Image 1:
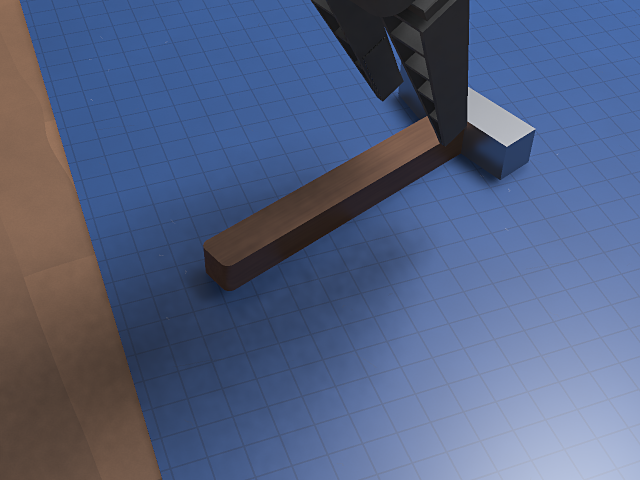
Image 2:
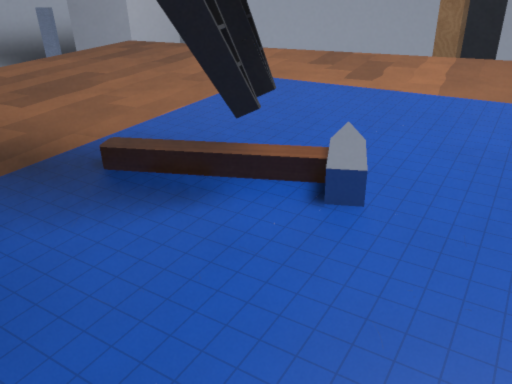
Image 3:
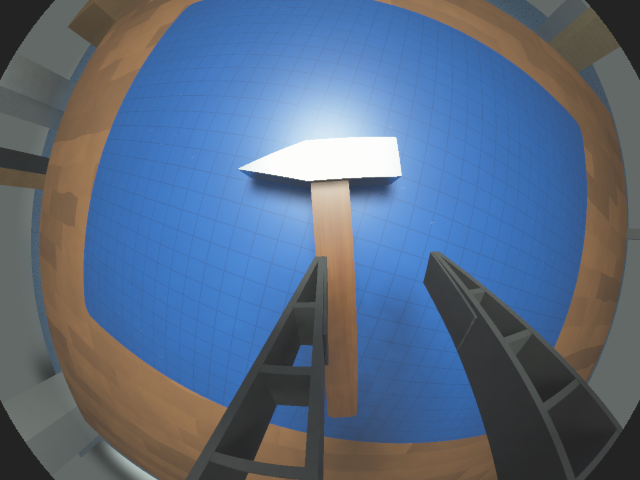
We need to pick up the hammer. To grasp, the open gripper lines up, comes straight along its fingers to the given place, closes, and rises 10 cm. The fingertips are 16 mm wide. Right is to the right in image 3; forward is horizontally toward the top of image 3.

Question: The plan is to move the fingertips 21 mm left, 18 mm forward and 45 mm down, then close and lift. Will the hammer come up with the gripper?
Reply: Yes.

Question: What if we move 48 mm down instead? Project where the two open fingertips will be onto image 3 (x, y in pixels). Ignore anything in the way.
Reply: (328, 259) and (395, 256)

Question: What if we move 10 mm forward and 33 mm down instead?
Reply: (328, 243) and (403, 241)
